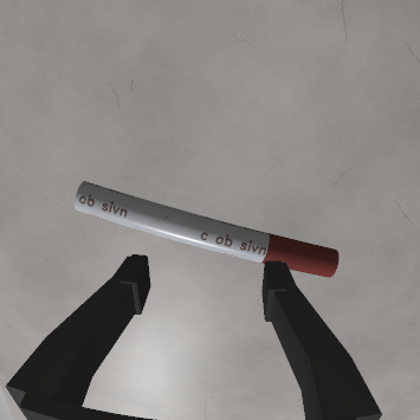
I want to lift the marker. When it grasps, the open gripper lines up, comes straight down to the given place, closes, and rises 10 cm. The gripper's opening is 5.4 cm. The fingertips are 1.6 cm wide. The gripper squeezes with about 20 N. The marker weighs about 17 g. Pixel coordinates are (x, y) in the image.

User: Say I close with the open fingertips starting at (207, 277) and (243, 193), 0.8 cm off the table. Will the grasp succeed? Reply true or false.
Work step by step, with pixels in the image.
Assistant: Way in: clear.
The fingers overlap it by 0.9 cm from their tips.
Width at the pads: 1.6 cm
Once gripped, the pads press on it head-on.
Weight: about 17 g
Center of mass: (209, 233), 0.9 cm horizontally from the middle of where it's gripped
The pads can hold that.
Answer: true
